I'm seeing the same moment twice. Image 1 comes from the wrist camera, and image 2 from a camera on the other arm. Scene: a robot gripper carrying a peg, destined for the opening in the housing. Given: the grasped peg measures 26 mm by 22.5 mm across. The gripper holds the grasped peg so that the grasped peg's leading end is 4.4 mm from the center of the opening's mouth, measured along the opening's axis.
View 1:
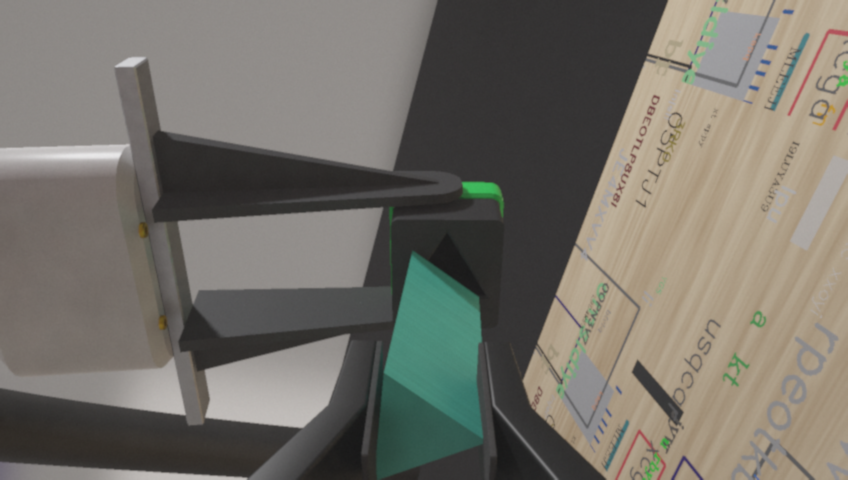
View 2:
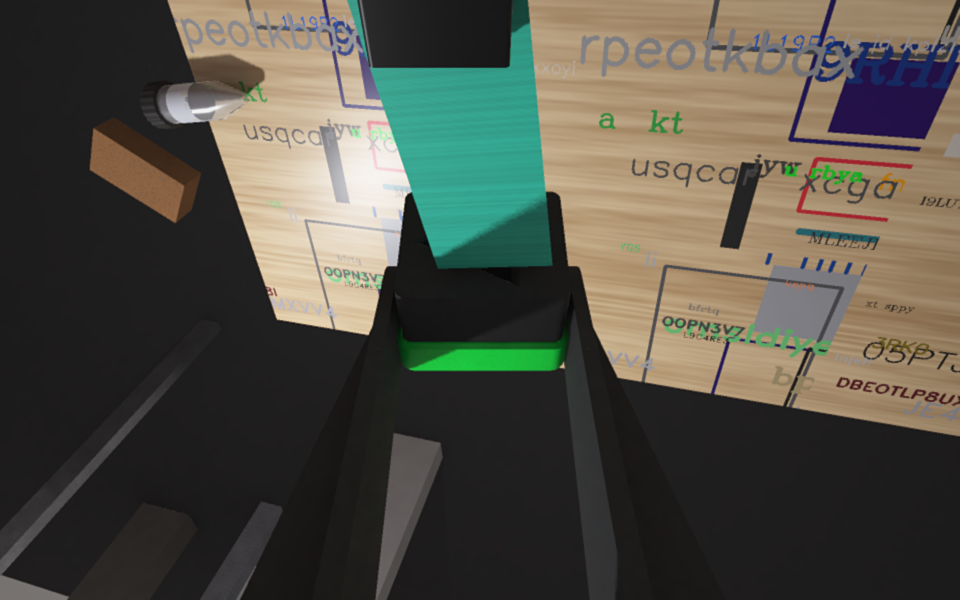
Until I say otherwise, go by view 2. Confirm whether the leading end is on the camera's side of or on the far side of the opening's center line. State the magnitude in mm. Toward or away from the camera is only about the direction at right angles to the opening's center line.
Camera's side, 4.5 mm
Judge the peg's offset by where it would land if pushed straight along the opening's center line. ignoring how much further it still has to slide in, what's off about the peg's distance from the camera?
it's too close
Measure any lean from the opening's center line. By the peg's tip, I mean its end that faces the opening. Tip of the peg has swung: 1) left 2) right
2
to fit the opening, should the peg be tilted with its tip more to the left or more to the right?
left
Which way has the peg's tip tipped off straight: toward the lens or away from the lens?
Away from the lens, by 2.7°.
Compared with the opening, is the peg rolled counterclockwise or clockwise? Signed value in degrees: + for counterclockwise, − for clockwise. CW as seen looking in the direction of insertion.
24.6
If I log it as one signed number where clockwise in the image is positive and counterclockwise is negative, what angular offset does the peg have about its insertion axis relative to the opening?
-24.6°
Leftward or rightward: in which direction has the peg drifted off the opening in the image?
Rightward
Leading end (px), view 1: (432,291)
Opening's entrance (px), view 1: (446,276)
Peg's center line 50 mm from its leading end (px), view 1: (422,368)
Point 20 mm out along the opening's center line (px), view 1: (447,309)
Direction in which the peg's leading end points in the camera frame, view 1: [0.06, -0.30, 0.95]
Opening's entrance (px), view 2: (482,240)
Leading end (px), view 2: (496,241)
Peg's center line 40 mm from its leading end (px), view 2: (467,93)
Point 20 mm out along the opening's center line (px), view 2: (482,175)
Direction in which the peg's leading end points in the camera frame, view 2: [0.15, 0.57, 0.81]
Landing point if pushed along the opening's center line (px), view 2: (496,254)
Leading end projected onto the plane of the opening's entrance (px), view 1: (432,284)
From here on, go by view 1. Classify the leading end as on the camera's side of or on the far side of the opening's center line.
Far side
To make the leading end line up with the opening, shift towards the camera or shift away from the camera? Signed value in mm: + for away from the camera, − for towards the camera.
-3.1
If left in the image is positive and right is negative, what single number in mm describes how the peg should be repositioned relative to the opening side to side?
-4.7 mm
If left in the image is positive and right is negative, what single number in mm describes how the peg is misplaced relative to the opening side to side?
+4.7 mm
